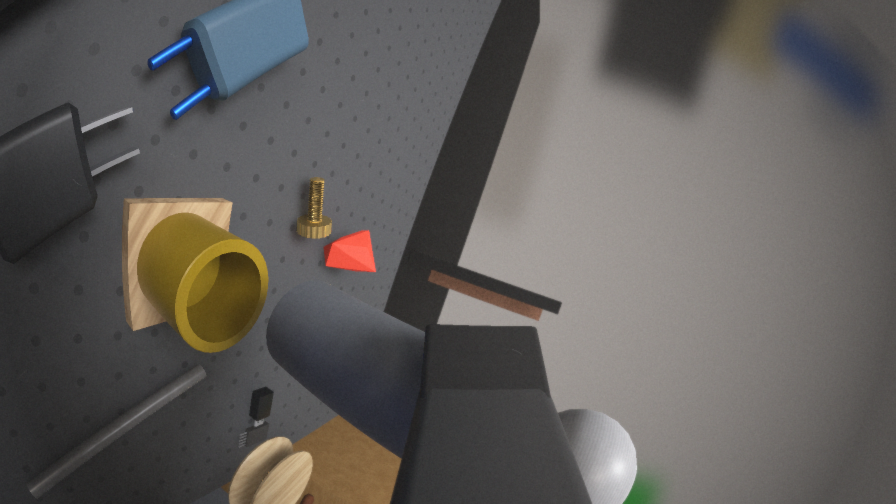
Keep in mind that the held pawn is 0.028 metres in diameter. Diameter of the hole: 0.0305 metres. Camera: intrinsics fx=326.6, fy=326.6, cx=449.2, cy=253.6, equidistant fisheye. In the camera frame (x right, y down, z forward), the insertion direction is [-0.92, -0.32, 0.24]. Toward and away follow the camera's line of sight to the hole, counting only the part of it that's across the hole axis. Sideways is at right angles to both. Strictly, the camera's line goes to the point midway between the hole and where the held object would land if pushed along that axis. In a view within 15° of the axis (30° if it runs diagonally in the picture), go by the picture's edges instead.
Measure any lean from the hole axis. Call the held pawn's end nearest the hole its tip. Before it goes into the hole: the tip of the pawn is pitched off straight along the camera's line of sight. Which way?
Away from the lens
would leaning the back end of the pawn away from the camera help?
yes
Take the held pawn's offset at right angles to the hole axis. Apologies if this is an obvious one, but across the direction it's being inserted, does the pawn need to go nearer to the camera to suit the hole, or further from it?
nearer
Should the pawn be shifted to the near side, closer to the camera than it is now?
Yes
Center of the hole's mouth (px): [226, 299]
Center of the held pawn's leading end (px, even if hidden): [306, 325]
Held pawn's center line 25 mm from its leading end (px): [367, 366]
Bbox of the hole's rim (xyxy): [186, 252, 261, 342]
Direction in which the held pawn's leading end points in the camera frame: [-0.85, -0.28, 0.45]
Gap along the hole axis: 26.9 mm
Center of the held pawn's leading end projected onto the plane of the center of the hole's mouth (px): [248, 290]
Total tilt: 13°
